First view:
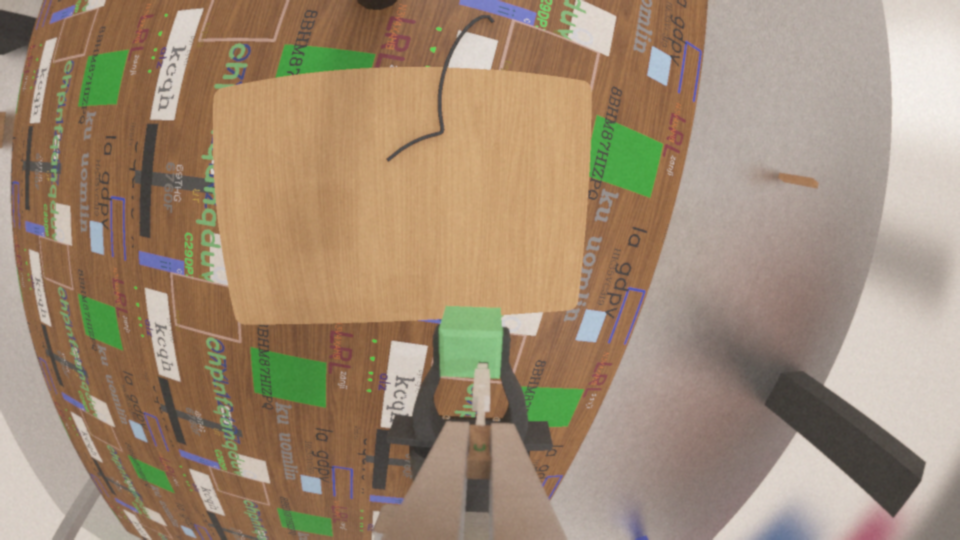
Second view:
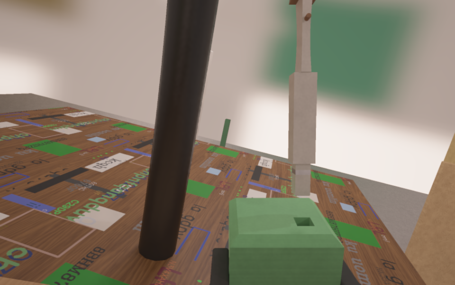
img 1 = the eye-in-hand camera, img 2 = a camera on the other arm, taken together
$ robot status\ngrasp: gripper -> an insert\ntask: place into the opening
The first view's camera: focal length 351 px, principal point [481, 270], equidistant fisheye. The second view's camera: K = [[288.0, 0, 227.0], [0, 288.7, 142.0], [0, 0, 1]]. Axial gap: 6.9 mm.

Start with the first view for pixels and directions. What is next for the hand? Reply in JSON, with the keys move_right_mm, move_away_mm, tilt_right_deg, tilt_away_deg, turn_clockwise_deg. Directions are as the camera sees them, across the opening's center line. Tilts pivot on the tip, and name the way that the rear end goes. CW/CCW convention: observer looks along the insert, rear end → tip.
{"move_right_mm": 0.4, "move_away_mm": 3.7, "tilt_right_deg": 0, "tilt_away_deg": 11, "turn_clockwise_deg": 0}
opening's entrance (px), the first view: [483, 366]
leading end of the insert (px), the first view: [482, 367]
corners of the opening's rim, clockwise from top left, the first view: [478, 361], [488, 362], [488, 370], [478, 370]
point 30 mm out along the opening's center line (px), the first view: [482, 404]
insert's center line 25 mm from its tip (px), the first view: [481, 391]
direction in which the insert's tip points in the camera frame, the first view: [0.01, -0.13, 0.99]
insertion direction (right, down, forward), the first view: [0.02, -0.31, 0.95]
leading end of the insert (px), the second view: [300, 194]
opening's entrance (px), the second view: [303, 221]
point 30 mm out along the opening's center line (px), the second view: [311, 119]
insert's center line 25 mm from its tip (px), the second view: [302, 109]
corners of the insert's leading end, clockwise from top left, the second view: [291, 192], [305, 192], [310, 195], [295, 195]
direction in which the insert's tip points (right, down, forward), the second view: [0.00, 1.00, 0.06]
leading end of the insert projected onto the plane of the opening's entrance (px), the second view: [299, 215]
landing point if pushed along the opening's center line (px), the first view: [482, 359]
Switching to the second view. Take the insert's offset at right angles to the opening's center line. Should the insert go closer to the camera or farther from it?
Closer
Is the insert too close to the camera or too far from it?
Too far
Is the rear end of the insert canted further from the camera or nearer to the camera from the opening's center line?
further
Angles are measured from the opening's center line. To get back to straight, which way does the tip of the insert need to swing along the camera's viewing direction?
Away from the camera
